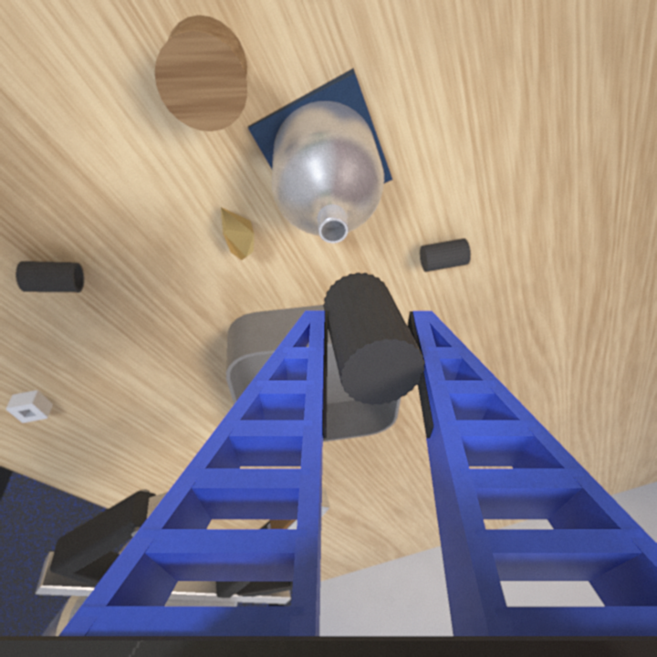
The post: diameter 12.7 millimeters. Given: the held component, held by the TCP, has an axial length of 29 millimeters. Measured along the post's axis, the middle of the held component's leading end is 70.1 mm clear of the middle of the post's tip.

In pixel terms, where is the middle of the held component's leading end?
(356, 302)
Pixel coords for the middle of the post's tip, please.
(333, 231)
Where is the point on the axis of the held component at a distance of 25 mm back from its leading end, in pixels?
(378, 360)
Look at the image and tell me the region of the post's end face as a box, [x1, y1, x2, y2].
[318, 217, 348, 243]
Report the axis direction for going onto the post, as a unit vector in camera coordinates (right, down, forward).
[-0.07, -0.73, 0.68]
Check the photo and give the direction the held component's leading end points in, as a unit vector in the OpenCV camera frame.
[-0.15, -0.57, 0.81]
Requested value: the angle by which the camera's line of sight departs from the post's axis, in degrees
34 degrees
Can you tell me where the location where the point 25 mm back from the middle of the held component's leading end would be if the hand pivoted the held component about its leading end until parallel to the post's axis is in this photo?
(368, 377)
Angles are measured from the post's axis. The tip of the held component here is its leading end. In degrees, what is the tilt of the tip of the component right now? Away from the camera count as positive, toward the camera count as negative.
+11°
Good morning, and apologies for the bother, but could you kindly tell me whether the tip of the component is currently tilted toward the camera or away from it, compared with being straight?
Away
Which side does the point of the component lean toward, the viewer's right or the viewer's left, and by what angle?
The viewer's left, 6°
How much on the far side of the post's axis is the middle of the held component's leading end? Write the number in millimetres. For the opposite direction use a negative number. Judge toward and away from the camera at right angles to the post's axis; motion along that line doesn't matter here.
-23.7
